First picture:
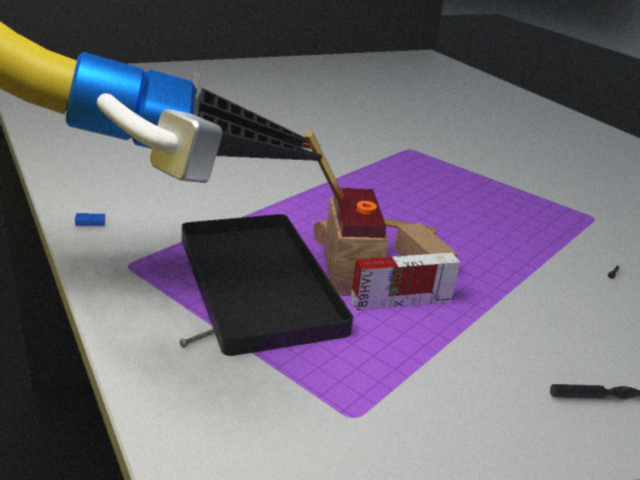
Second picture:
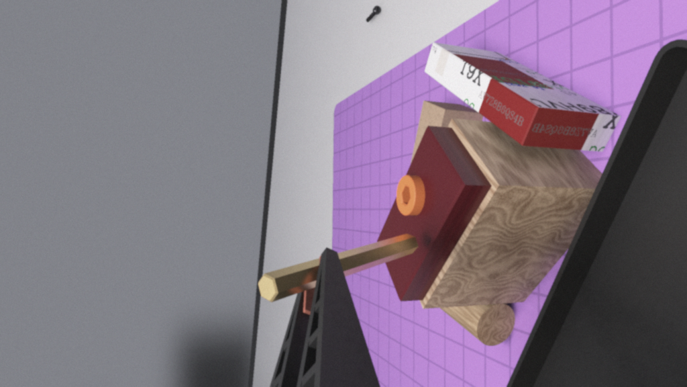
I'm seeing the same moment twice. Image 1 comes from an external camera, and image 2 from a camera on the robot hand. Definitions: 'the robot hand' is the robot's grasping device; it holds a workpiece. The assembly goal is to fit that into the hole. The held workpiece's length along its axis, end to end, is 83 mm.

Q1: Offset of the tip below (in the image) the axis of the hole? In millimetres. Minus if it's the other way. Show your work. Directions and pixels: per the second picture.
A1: Tip at (410, 243), hole at (405, 195)
Gap along the axis ≈ 5.3 mm
Pushed straight in, it lands at (421, 243)
Its miss has a component of 47.7 px down in the image
Scale that way ≈ 2.23 px/mm
Offset = 47.7 / 2.23 = 21.4 mm
Answer: 21.4
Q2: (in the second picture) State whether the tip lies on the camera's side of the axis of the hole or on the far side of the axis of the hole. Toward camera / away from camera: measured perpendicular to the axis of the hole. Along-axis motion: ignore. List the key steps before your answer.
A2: The second picture: tip at (410, 243), hole at (405, 195)
The first picture: tip at (340, 196), hole at (367, 205)
Let g be the gap along the axis, d the offset away from the second picture's camera, and s the offset downward in the second picture
s ≈ 21.3 mm
In the second picture it looks -2.8 mm out along the axis: 0.89 g + 0.46 d - 0.03 s = -2.8
In the first picture it looks -26.1 mm across the axis (right is positive): 0.54 d - 0.84 s = -26.1
Solving: g = 5.4 mm, d = -15.2 mm
Answer: camera's side
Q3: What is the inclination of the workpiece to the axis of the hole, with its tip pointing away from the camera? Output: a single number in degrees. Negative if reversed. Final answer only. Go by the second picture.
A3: 31
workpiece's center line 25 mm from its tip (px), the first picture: (331, 178)
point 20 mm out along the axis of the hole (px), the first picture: (369, 185)
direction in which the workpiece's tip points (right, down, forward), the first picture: [0.35, 0.61, 0.71]
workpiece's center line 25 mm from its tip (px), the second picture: (377, 253)
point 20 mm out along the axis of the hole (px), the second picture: (365, 194)
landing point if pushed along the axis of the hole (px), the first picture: (339, 201)
